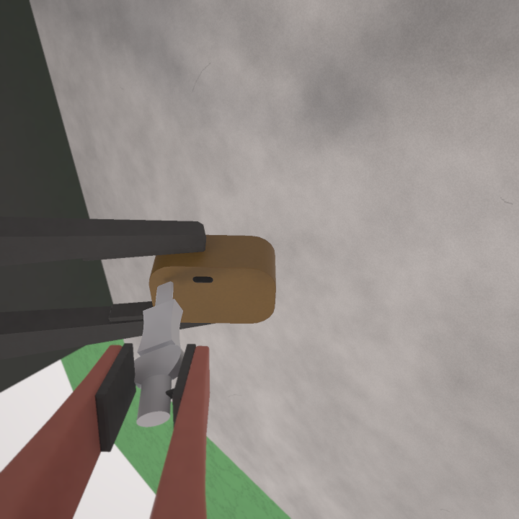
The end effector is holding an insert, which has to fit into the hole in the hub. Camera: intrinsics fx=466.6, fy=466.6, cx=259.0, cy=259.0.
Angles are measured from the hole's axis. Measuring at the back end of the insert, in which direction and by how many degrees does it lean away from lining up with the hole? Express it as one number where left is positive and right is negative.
-5°
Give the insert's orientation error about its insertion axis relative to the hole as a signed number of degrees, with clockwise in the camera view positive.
-23°
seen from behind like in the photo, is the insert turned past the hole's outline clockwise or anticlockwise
anticlockwise
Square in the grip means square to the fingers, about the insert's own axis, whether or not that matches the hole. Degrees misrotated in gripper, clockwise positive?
-23°
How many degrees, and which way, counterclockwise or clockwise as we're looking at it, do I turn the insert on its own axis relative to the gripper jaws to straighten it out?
23 degrees clockwise
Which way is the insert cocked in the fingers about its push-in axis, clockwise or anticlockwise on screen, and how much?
anticlockwise, 23°
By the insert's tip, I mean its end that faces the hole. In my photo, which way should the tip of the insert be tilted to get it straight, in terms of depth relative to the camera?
Toward the camera
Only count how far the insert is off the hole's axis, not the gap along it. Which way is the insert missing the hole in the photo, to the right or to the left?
It's missing it to the left.
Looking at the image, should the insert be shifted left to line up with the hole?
No
